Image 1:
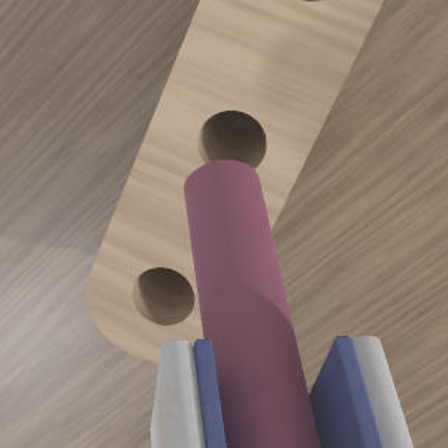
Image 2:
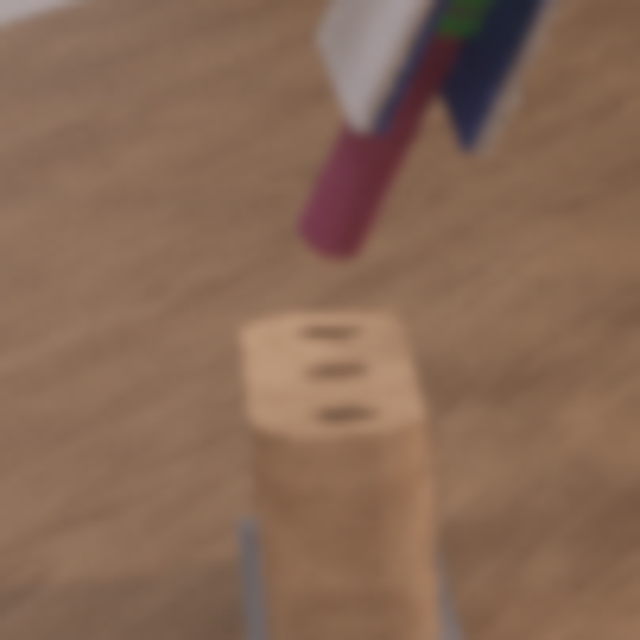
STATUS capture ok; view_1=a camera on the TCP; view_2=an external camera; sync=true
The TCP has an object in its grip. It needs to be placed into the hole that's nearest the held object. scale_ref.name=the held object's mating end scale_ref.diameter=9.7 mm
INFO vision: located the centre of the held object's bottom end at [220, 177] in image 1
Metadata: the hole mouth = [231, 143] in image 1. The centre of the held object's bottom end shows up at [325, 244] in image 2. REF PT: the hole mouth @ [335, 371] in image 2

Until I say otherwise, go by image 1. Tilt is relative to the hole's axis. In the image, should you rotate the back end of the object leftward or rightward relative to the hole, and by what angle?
Leftward, 21°

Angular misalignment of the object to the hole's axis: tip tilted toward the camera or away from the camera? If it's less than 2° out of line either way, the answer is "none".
toward

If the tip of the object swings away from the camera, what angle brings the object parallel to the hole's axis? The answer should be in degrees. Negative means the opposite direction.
+28
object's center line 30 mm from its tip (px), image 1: [260, 399]
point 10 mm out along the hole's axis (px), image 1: [225, 161]
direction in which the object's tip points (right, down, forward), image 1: [-0.02, -0.73, 0.69]
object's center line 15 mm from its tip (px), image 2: [364, 162]
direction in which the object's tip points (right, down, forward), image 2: [-0.46, 0.66, 0.59]
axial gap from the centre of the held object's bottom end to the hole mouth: 18.3 mm
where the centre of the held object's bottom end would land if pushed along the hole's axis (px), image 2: [335, 371]
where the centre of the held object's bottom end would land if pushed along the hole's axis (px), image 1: [232, 142]

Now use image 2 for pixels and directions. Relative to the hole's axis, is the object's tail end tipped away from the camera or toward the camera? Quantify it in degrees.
toward, 26°

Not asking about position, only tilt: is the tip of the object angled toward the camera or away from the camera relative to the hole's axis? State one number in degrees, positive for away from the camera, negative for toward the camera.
+26
